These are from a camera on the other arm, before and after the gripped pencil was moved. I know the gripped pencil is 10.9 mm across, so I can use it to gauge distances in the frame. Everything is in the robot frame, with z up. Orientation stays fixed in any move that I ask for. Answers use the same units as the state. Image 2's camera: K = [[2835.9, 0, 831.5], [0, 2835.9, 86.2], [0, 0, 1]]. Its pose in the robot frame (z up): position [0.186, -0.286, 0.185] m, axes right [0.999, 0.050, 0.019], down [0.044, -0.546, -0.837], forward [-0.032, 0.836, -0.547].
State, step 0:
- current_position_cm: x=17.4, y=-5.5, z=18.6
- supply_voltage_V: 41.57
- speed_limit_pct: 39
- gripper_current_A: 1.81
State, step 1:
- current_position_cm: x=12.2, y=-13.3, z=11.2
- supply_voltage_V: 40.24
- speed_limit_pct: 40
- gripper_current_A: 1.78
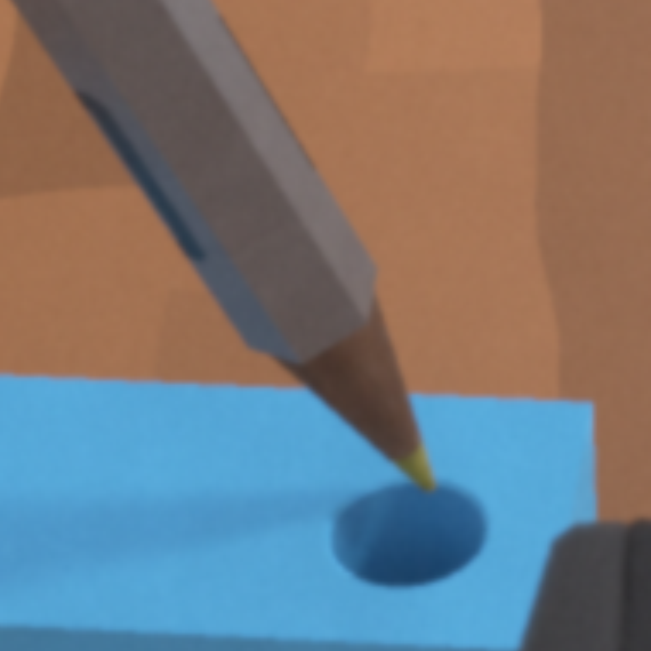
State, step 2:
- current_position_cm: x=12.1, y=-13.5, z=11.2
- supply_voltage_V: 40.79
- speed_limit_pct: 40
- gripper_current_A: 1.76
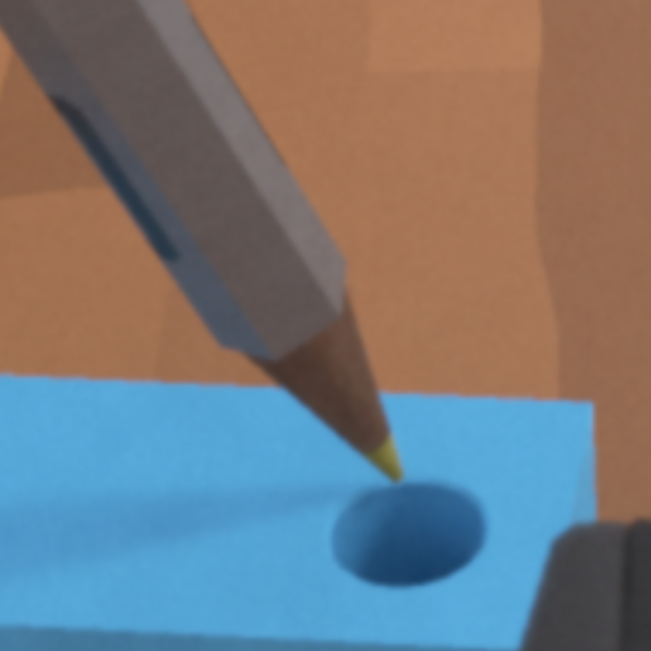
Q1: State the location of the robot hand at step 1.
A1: x=12.2, y=-13.3, z=11.2
